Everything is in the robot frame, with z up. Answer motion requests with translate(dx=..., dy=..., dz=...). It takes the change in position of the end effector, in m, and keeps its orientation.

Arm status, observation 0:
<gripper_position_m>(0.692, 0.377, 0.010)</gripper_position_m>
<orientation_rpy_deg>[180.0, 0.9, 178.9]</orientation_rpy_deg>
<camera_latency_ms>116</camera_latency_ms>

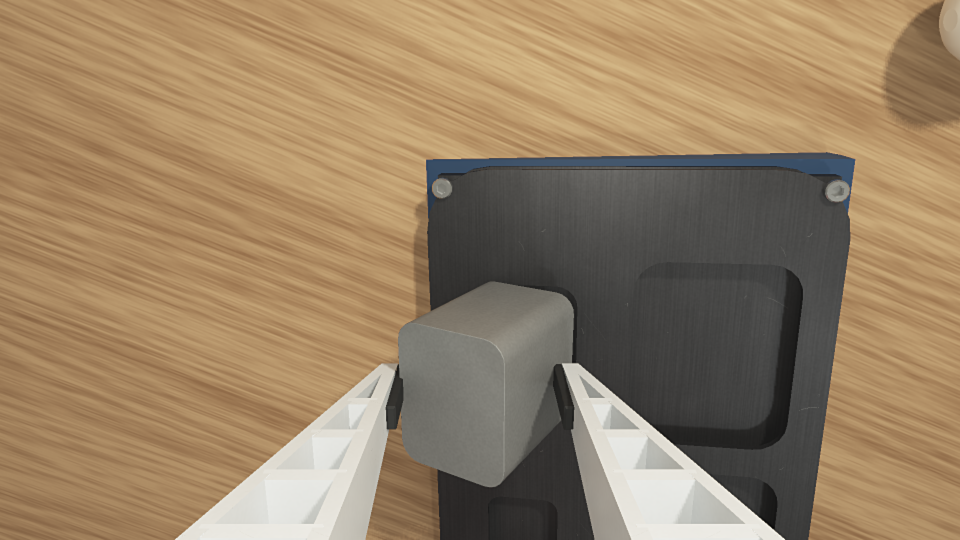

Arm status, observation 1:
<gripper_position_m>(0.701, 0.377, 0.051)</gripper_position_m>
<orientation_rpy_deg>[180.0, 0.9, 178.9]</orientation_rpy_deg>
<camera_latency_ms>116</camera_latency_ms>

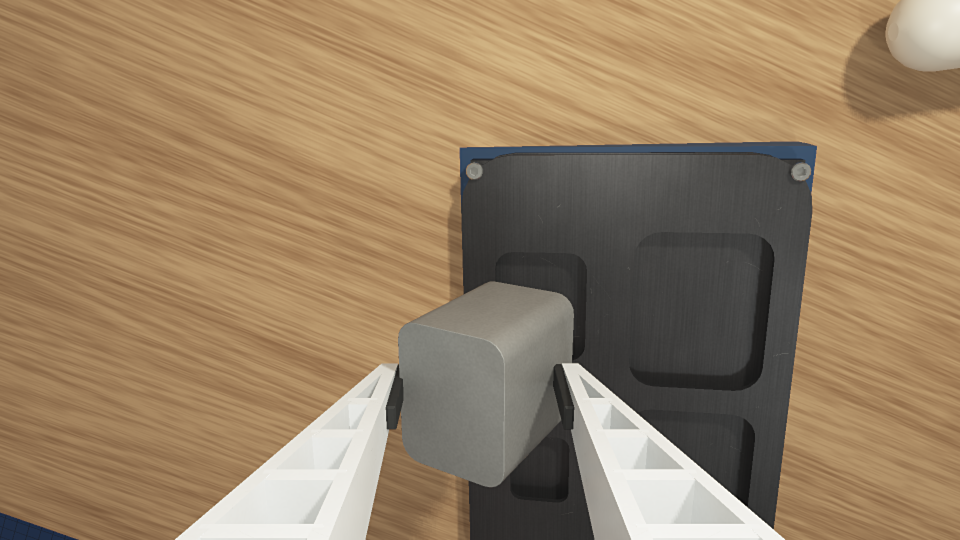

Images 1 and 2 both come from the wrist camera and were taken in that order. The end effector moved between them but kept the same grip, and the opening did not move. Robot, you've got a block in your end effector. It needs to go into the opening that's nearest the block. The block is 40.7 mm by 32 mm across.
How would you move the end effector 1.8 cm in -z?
translate(dx=0.000, dy=0.000, dz=-0.018)
